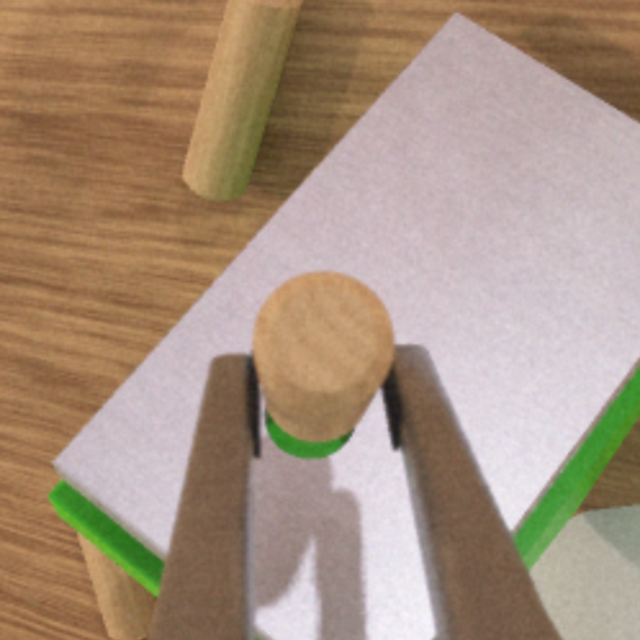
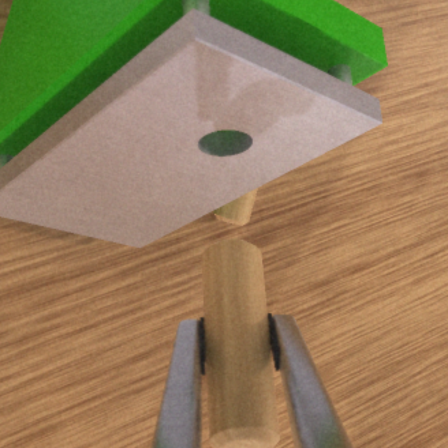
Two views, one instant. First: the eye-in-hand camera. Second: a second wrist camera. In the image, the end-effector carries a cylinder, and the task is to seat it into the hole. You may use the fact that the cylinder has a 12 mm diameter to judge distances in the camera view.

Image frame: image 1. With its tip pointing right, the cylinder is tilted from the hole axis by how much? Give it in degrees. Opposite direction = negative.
-1

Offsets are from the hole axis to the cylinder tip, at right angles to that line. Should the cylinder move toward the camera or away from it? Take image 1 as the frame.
away

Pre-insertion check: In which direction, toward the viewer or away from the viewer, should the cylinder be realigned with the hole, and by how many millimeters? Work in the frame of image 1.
Away from the viewer, 7 mm

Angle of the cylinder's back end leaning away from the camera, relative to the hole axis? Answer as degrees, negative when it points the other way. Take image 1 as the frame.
-15

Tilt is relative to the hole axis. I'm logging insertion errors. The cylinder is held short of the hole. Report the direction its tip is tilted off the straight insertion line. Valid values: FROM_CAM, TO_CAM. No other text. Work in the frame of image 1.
FROM_CAM

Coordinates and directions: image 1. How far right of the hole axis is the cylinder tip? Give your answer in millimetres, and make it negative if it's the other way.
1
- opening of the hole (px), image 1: (310, 414)
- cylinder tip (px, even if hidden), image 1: (316, 388)
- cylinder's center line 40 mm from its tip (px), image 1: (323, 340)
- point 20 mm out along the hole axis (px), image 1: (309, 356)
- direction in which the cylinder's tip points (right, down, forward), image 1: [0.02, 0.21, 0.98]
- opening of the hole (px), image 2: (225, 143)
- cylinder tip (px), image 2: (231, 251)
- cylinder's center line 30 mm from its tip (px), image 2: (241, 389)
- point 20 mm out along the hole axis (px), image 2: (231, 227)
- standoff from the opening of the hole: 28 mm
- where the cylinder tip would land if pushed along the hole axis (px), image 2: (222, 127)
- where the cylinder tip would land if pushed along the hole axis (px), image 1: (317, 466)
